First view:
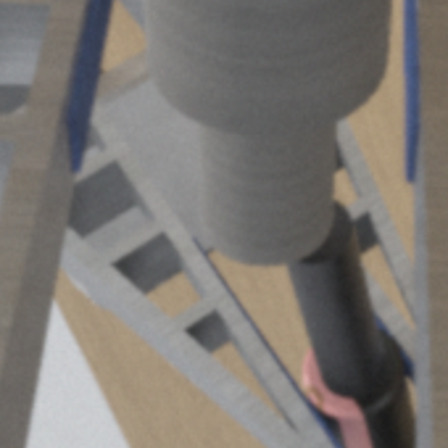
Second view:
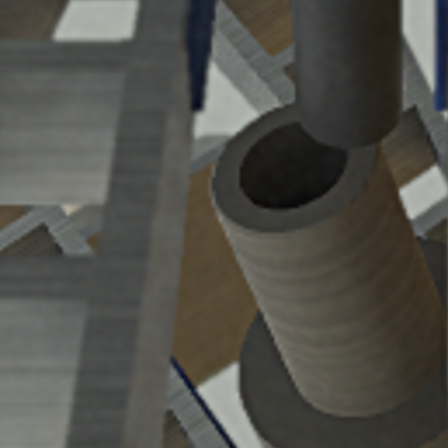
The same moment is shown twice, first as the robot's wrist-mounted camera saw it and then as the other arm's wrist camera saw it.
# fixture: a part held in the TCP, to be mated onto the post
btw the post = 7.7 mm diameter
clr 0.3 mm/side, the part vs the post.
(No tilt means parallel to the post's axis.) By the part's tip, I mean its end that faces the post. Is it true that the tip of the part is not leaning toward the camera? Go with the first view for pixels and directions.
No

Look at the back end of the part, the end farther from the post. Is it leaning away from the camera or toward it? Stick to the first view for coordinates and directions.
Away

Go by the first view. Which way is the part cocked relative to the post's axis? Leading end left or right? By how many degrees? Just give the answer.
Left, 12°

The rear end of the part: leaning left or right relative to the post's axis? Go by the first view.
Right

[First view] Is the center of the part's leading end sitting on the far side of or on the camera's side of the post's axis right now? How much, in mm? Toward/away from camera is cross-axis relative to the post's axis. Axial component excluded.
Camera's side, 0.6 mm

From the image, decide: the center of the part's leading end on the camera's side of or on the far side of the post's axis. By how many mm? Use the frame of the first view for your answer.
Camera's side, 0.6 mm

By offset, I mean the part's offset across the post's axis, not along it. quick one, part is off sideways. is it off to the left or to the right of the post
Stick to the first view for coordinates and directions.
to the left

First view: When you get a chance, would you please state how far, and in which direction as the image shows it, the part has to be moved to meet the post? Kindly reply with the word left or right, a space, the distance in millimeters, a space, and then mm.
right 4.2 mm

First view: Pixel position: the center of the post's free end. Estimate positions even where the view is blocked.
[315, 229]

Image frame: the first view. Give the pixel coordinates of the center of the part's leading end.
[266, 216]

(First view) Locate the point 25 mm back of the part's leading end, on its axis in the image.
[268, 23]

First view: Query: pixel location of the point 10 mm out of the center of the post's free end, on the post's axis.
[301, 178]

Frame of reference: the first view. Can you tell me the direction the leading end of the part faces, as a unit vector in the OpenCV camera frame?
[-0.06, 0.80, 0.60]

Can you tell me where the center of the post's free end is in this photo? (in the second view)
[350, 104]

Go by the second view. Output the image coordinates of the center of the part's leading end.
[293, 164]

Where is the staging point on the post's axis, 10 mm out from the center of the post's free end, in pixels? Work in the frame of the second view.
[352, 187]

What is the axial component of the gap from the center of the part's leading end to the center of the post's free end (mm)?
6.2 mm

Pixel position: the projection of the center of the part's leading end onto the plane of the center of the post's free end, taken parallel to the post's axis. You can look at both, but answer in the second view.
[290, 112]

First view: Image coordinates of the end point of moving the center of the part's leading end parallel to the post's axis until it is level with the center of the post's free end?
[276, 247]
